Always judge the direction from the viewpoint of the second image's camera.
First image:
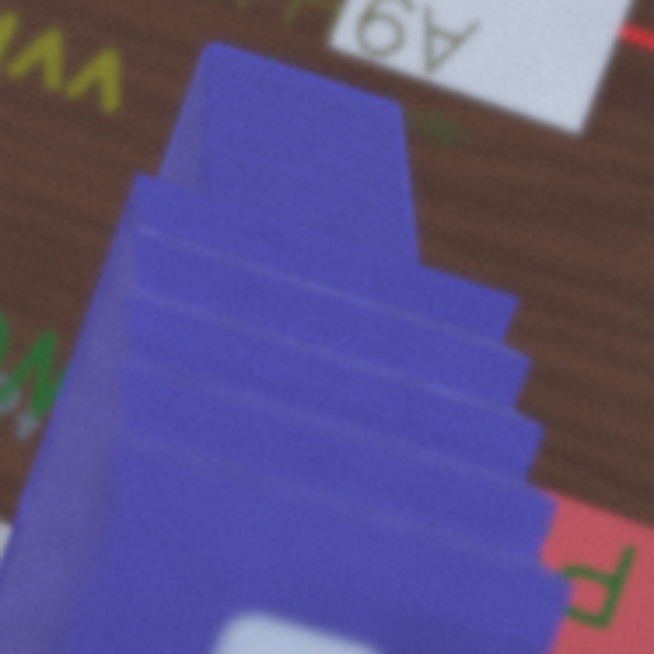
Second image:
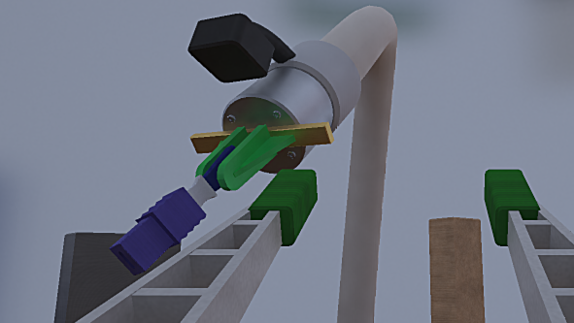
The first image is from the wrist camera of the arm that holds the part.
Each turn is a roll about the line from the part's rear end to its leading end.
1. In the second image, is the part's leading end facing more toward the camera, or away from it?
toward

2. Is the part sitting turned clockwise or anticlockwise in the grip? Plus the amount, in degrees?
anticlockwise, 19°

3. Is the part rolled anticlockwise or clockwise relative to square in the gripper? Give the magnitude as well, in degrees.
anticlockwise, 19°
